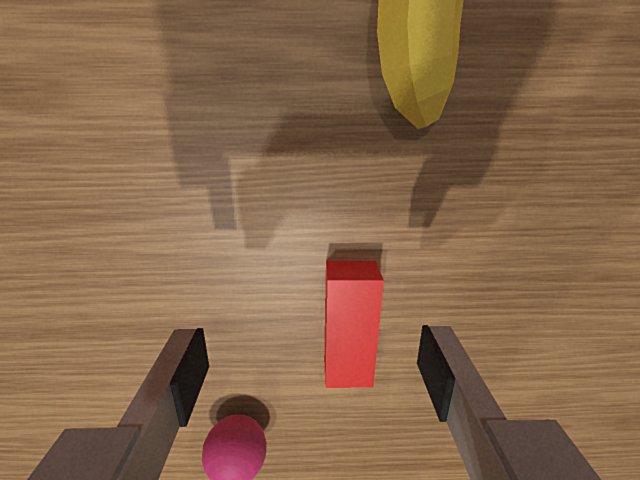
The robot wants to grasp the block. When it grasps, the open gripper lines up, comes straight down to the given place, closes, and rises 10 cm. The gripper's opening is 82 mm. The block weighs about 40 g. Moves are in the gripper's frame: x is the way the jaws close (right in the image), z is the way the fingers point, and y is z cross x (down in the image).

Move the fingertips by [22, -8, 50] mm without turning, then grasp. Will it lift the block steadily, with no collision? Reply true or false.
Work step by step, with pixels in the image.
Open fingertips: [275, 266] and [433, 265]
Their height above the table: 14 mm
Way in: clear.
The fingers overlap it by 8 mm from their tips.
Width at the pads: 27 mm
Once gripped, the pads press on it head-on.
Weight: about 40 g
Center of mass: [350, 325], 35 mm horizontally from the middle of where it's gripped
The pads can hold that.
Answer: true
